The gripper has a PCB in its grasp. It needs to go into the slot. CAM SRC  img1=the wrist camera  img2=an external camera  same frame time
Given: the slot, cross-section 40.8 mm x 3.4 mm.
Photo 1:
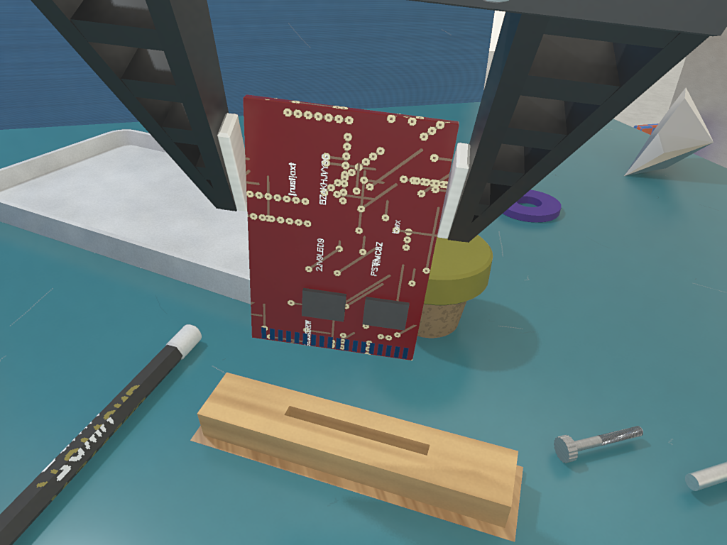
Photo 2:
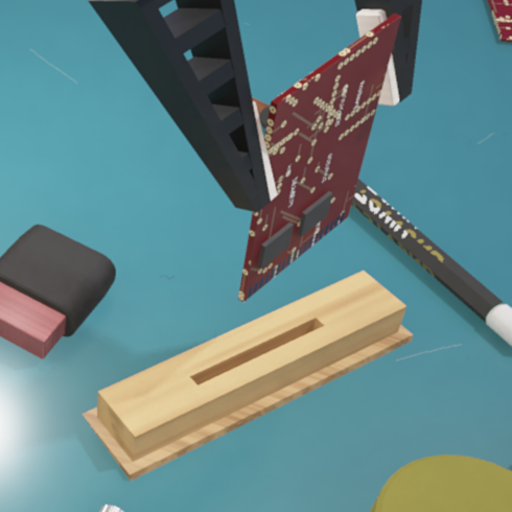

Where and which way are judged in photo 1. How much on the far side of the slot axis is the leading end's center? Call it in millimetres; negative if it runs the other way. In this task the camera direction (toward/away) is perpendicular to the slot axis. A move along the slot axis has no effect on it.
2.1
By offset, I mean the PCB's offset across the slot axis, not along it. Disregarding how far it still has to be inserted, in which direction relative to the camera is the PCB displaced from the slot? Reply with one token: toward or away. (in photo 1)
away
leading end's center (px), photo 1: (332, 347)
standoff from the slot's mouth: 29.6 mm
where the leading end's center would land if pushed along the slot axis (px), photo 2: (275, 342)
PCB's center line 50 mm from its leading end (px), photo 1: (347, 151)
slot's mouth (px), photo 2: (258, 350)
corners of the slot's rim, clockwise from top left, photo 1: (289, 405), (430, 444), (427, 455), (284, 415)
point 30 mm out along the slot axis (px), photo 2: (276, 263)
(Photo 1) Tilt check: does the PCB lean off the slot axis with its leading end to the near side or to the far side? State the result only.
near side
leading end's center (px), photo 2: (294, 257)
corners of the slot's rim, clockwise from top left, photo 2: (189, 376), (315, 317), (324, 325), (197, 385)
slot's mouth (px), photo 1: (355, 429)
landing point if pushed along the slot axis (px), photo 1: (336, 424)
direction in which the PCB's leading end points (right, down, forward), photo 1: [-0.09, 0.82, 0.57]
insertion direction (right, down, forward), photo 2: [0.03, 0.73, 0.68]
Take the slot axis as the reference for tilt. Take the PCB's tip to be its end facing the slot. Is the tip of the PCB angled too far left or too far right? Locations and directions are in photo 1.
Too far left
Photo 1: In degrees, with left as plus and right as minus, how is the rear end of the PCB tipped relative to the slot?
-6°
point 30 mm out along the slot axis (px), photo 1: (353, 351)
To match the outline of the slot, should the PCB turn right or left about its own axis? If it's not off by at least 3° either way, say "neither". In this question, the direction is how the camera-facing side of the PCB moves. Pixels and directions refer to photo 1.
left
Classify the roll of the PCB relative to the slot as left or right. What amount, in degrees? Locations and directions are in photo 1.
right, 12°
